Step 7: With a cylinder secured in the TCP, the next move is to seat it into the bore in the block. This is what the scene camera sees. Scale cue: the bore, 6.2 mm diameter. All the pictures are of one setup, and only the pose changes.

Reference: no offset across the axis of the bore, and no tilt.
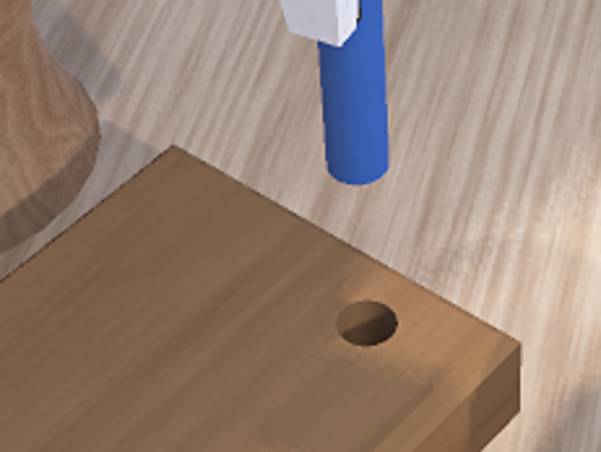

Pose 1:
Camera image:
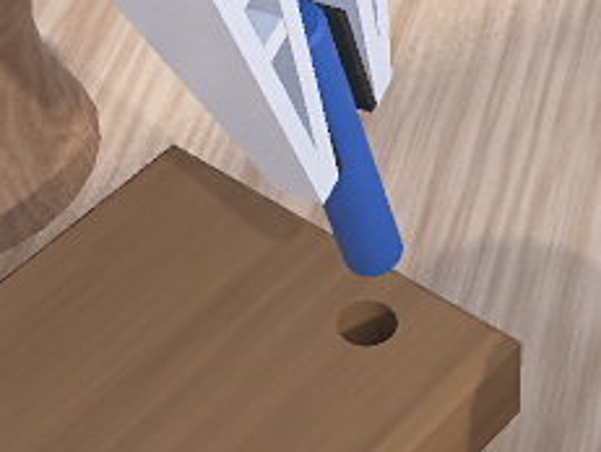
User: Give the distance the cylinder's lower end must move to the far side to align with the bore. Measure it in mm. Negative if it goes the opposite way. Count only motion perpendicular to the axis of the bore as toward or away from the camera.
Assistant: +0.5
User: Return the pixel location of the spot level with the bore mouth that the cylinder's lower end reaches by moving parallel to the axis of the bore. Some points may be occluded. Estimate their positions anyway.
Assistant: (377, 326)
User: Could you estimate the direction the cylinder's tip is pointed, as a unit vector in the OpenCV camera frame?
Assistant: [0.24, 0.61, 0.75]

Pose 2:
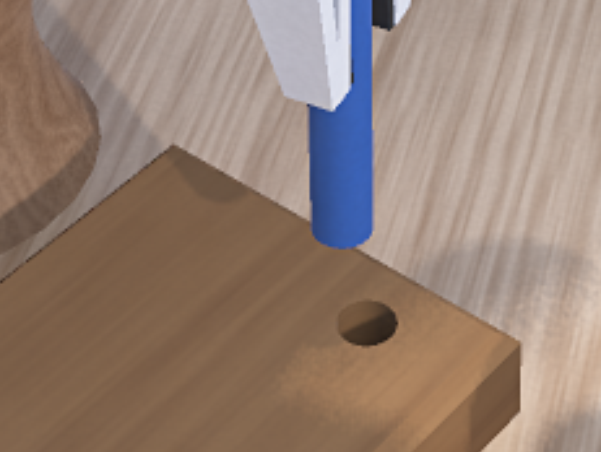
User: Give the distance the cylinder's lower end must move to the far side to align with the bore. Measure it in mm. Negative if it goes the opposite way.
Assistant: +0.8
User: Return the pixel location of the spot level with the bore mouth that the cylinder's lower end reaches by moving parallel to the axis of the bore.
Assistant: (348, 329)
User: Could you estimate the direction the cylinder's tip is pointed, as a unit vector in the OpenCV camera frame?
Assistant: [0.05, 0.82, 0.57]

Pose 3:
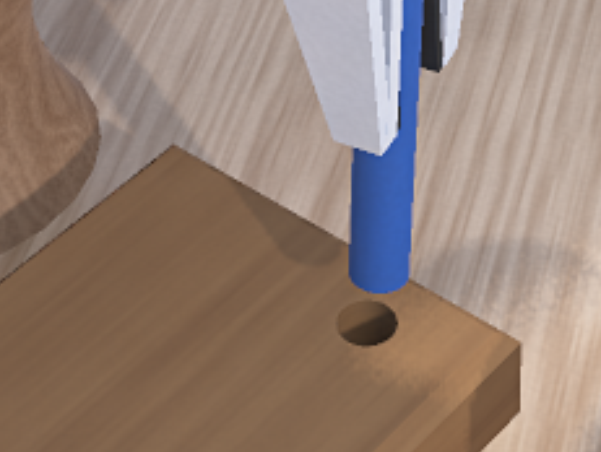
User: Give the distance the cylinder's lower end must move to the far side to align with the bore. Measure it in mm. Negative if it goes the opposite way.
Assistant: +0.6
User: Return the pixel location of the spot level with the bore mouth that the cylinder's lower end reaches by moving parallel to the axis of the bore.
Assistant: (381, 326)
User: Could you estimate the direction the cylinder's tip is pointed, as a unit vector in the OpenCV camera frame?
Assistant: [0.01, 0.85, 0.53]

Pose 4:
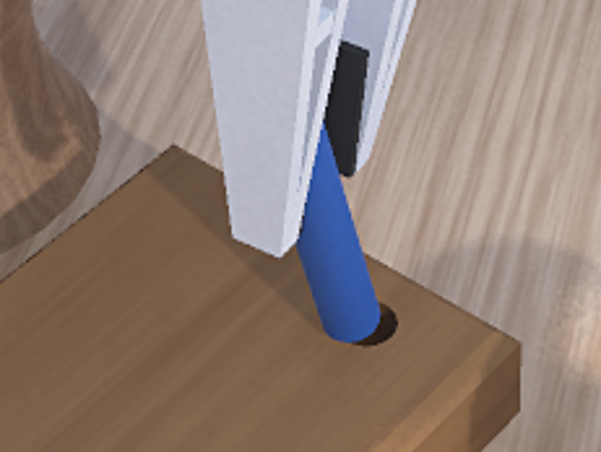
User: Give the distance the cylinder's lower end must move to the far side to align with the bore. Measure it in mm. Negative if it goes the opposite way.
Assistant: +0.8
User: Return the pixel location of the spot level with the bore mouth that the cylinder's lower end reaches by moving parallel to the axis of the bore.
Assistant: (352, 329)
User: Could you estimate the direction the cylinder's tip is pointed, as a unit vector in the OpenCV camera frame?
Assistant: [0.23, 0.71, 0.67]
